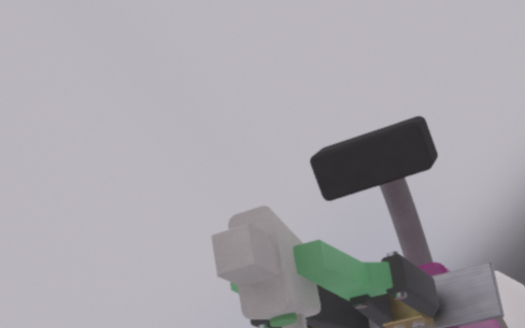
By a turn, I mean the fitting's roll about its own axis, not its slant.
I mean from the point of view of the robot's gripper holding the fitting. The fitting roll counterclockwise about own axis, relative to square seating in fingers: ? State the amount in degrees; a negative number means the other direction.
-3
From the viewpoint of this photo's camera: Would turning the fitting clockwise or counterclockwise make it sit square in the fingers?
Clockwise
